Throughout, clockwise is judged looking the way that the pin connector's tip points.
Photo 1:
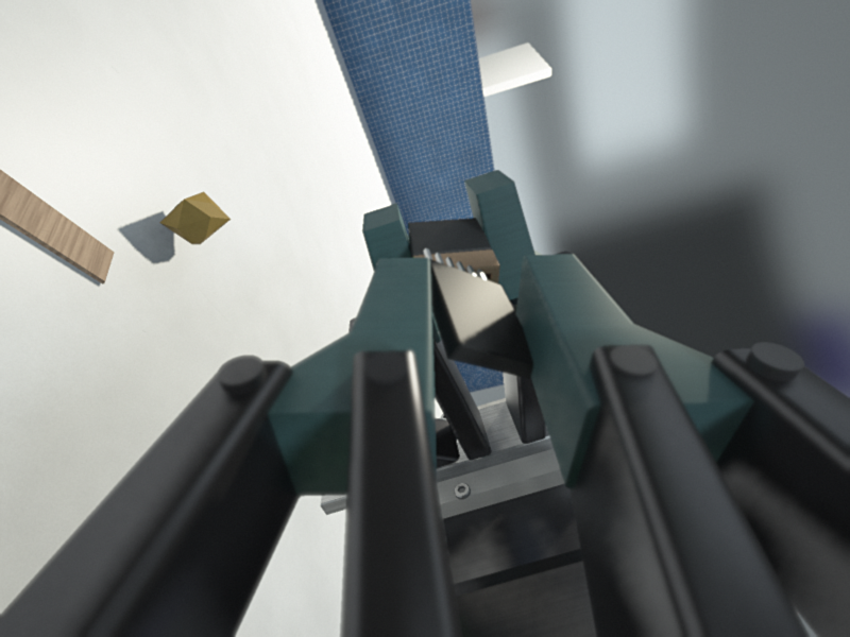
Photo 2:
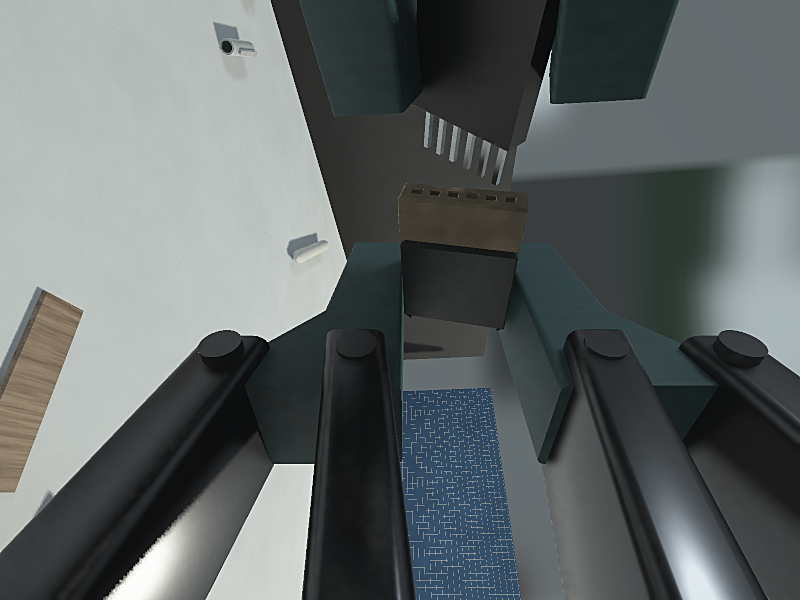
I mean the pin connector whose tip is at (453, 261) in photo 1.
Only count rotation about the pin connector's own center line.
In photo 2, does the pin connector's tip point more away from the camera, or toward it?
Away

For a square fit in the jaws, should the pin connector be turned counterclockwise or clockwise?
Counterclockwise

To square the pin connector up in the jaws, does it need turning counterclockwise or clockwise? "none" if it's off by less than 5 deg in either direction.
Counterclockwise
